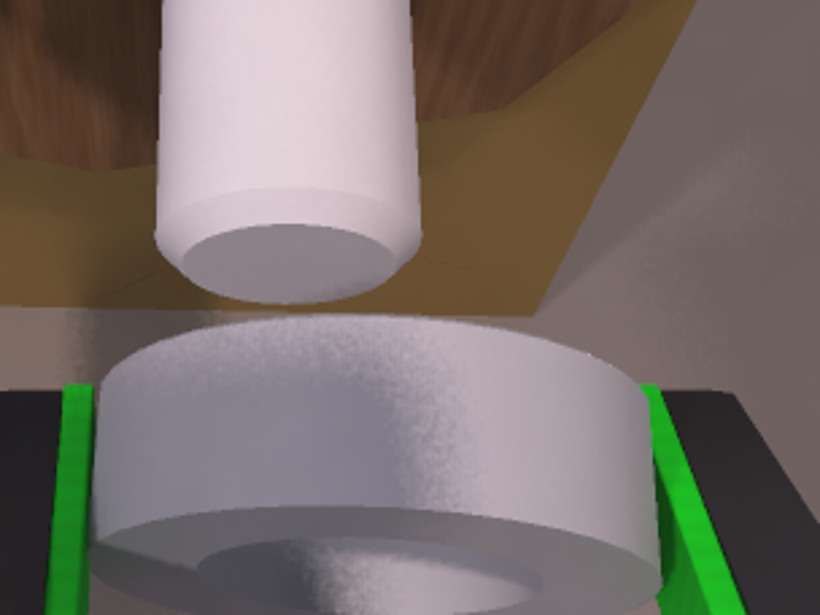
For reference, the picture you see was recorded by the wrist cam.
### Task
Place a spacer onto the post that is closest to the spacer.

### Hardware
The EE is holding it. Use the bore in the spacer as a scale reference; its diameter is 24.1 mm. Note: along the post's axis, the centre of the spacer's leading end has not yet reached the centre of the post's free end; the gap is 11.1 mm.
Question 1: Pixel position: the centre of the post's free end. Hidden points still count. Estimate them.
(288, 266)
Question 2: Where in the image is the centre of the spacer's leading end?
(369, 408)
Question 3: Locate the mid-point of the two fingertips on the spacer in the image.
(358, 427)
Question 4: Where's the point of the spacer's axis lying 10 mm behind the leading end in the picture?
(368, 547)
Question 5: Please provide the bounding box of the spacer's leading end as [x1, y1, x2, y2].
[101, 312, 647, 482]
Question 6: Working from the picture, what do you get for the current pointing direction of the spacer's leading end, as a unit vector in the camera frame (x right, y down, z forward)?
[0.06, -0.87, 0.49]
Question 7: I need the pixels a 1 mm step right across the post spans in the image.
13.1
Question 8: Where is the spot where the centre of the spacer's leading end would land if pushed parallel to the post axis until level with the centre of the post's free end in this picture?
(365, 267)
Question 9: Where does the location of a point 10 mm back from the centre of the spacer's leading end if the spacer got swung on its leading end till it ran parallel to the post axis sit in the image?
(374, 547)
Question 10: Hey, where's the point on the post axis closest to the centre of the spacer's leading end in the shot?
(289, 407)
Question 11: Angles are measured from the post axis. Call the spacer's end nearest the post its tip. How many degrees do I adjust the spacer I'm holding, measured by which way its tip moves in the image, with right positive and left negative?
-2°
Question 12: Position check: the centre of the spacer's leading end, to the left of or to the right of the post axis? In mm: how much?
Right, 5.8 mm
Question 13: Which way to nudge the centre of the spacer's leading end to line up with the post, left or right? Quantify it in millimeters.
Left, 5.8 mm
